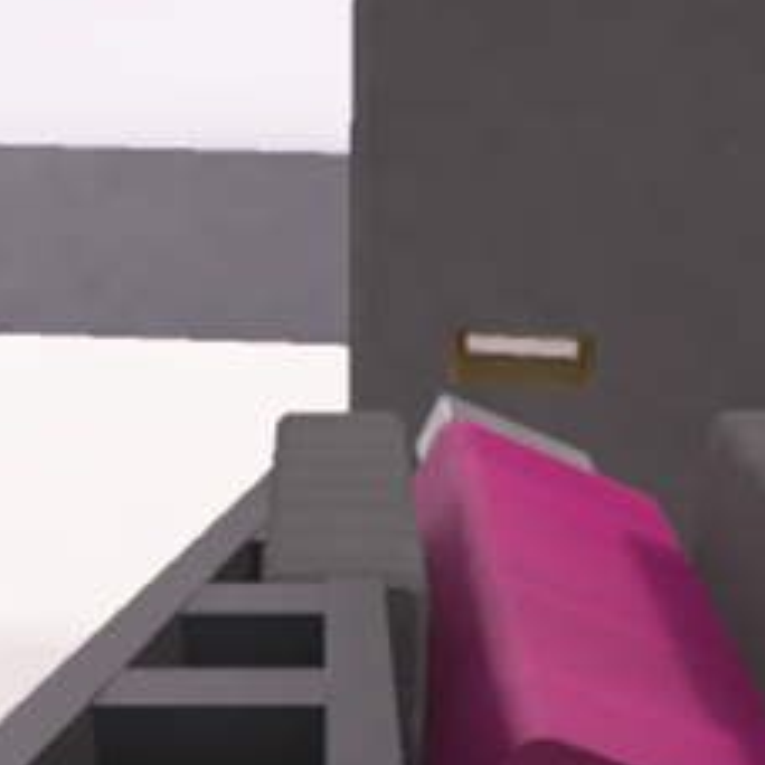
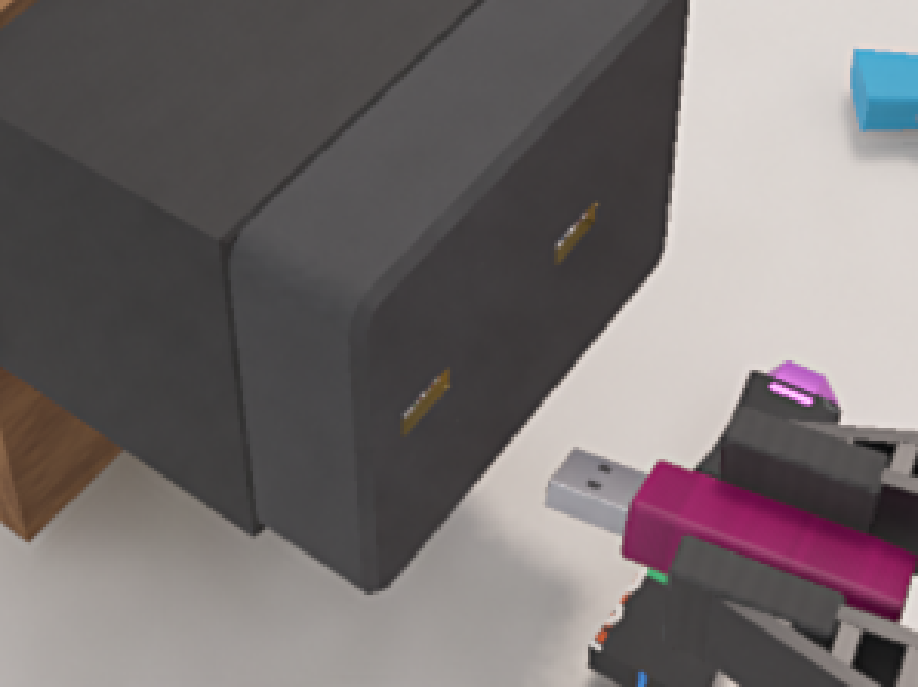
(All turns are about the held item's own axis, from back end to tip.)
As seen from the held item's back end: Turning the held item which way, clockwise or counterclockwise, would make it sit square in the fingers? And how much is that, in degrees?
24° counterclockwise
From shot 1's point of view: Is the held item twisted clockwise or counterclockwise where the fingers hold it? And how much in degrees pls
24° clockwise
